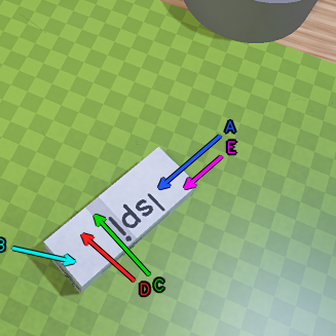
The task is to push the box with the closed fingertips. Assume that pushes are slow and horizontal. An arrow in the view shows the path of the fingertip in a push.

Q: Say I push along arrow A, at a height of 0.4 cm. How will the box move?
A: It slides along with almost no turn.
